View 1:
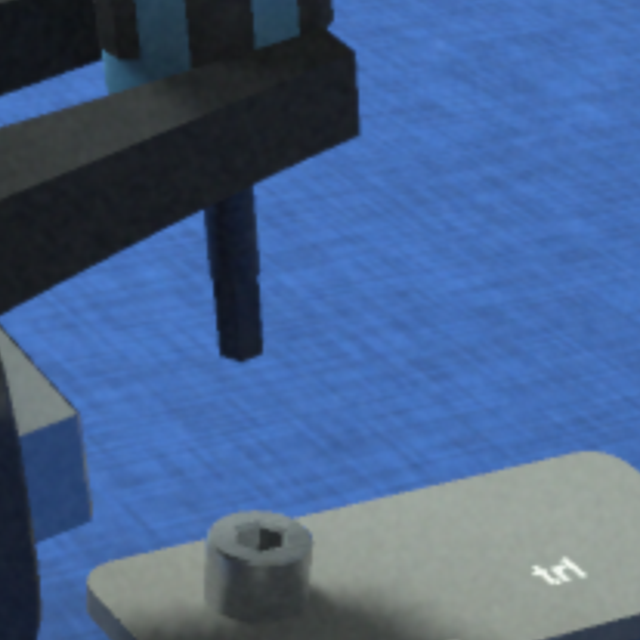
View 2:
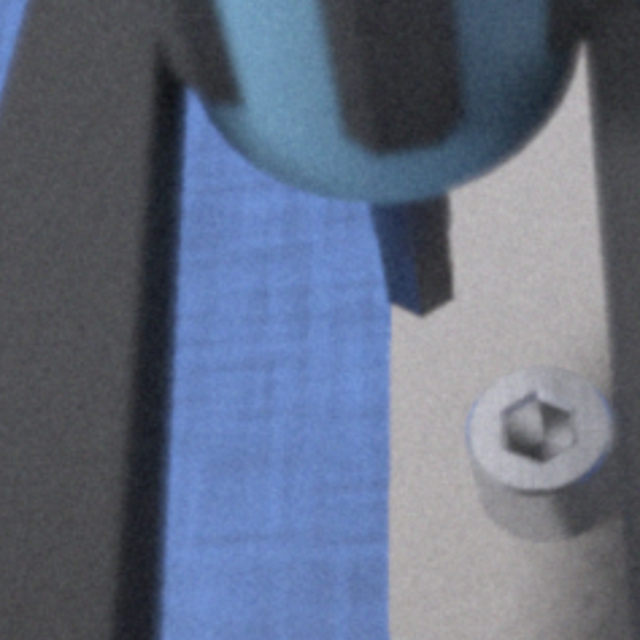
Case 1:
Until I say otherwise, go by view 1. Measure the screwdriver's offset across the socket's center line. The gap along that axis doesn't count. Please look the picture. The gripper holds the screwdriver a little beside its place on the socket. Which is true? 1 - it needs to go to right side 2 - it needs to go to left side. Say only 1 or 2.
1
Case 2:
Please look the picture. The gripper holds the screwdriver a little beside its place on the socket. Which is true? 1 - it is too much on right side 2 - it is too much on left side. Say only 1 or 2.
2
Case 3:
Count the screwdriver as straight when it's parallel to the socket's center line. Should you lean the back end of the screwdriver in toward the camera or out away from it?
away
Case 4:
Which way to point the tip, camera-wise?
Toward the camera.
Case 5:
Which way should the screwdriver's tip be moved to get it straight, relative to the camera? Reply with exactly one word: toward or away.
toward
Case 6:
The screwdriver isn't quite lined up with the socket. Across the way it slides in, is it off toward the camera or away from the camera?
away
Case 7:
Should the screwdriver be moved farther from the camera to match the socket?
No
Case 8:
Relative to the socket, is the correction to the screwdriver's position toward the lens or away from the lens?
Toward the lens
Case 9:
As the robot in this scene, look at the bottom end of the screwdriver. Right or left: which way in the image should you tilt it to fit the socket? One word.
left
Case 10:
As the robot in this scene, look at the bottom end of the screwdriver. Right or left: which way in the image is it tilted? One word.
right
